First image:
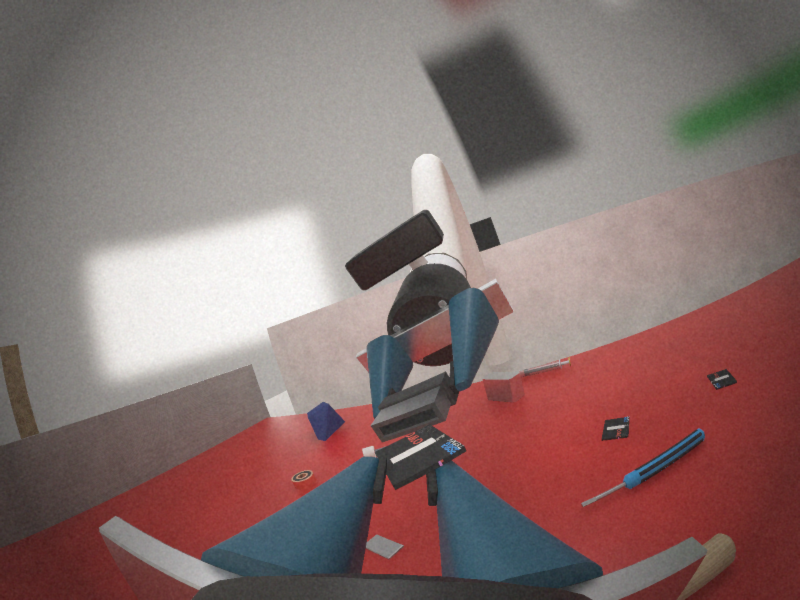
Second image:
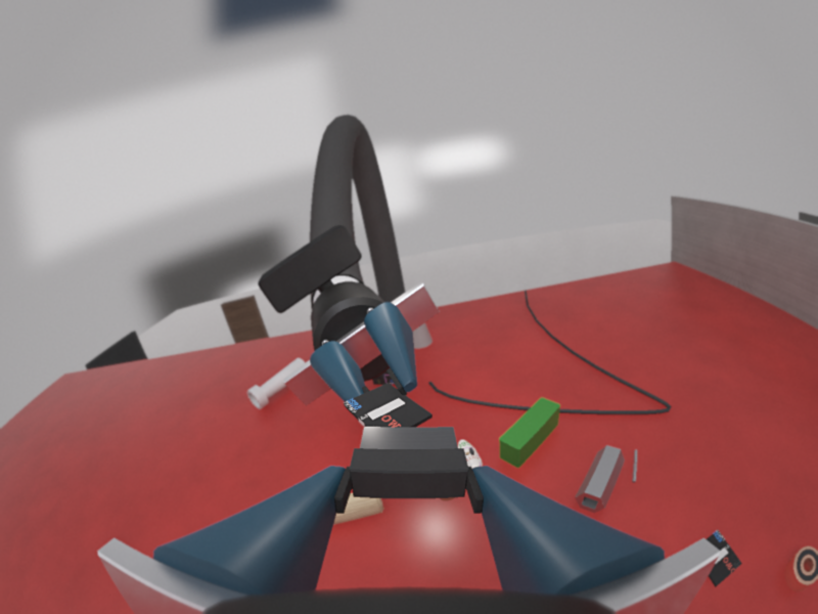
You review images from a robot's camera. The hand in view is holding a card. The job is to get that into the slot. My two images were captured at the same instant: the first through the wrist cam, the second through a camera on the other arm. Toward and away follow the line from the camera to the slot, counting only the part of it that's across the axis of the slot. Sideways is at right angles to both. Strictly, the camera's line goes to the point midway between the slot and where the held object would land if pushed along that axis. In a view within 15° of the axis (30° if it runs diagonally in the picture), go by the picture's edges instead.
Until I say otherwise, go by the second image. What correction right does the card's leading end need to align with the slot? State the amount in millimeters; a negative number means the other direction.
0.0

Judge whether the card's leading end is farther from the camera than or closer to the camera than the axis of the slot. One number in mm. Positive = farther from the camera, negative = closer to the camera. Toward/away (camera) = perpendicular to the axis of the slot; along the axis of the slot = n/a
+2.4

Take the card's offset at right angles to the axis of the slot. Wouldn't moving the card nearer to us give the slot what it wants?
Yes

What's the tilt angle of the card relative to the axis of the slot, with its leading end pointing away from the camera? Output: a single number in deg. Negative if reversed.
+3

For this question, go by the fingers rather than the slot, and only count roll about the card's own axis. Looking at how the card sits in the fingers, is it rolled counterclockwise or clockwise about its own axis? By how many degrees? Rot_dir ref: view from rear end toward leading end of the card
26 degrees counterclockwise

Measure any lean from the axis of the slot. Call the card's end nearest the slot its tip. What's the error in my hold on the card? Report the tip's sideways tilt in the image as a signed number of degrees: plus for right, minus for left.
37°

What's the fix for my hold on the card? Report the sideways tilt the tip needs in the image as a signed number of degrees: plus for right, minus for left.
-37°

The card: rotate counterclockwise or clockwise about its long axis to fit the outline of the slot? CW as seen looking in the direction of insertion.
counterclockwise

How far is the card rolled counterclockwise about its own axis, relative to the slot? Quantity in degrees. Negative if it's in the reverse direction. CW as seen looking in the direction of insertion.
-7

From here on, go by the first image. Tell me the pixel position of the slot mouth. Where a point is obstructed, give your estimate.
x=406, y=424

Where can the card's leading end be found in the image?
x=403, y=440

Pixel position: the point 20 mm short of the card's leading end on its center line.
x=418, y=456

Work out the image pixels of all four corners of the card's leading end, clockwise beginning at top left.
x=374, y=451, x=429, y=423, x=431, y=428, x=376, y=456

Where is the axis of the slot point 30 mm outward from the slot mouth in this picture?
x=381, y=472

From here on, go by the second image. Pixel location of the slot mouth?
x=409, y=437

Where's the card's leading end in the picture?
x=408, y=429

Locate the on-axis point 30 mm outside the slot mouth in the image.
x=409, y=397

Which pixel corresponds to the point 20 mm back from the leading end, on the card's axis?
x=380, y=406

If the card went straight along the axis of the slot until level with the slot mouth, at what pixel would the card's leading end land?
x=408, y=442

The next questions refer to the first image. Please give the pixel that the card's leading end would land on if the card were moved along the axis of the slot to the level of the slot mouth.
x=409, y=428

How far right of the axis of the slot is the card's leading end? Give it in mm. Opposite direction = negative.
+1.9

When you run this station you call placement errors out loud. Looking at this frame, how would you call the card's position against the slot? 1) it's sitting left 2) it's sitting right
2
